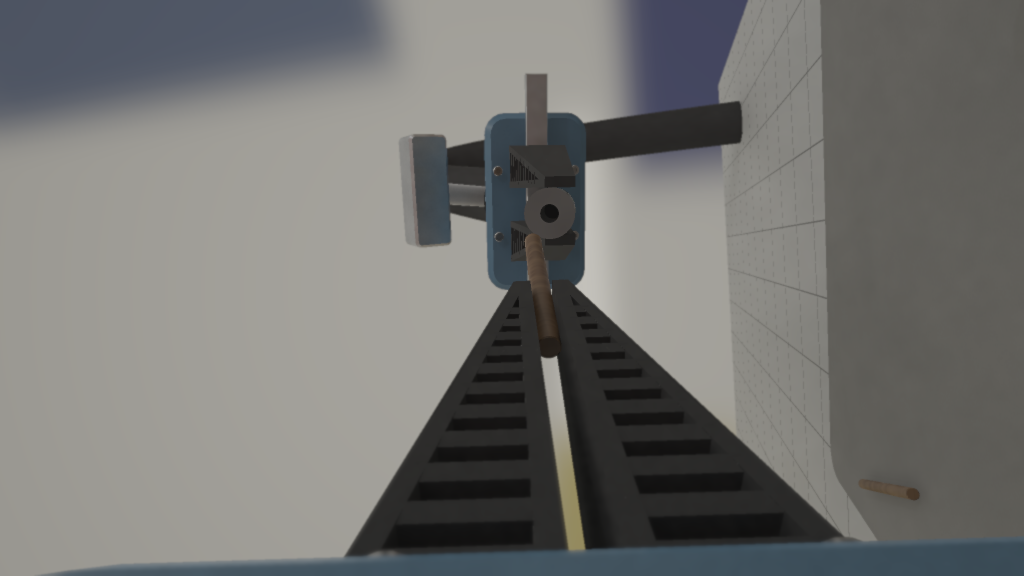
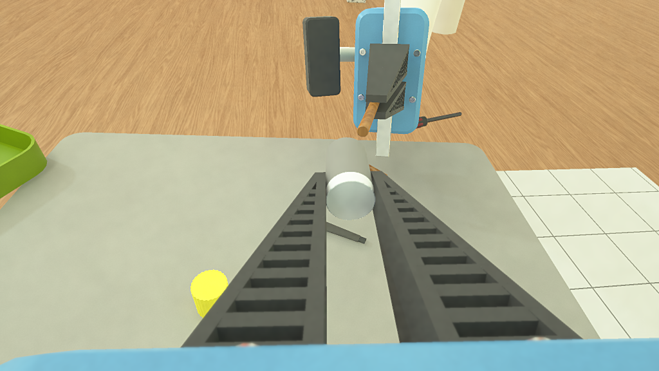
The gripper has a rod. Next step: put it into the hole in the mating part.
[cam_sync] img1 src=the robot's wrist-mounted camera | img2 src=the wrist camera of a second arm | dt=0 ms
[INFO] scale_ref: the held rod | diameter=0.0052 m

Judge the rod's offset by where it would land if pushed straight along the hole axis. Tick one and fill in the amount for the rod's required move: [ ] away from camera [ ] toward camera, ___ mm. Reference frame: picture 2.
Away from camera, 3.3 mm
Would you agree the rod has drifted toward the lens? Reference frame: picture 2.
Yes
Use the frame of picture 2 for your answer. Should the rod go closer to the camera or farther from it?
Farther
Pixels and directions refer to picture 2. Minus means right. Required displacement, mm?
8.5 mm
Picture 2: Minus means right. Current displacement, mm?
-8.5 mm
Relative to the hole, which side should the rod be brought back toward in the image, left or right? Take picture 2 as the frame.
Left
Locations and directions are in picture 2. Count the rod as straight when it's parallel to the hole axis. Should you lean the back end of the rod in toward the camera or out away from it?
toward
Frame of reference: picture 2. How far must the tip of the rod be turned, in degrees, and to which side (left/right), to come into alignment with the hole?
12 degrees, right
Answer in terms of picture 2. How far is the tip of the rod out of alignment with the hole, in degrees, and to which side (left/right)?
12 degrees, left
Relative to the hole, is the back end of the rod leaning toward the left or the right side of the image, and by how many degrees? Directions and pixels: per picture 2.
Toward the right side, 12 degrees
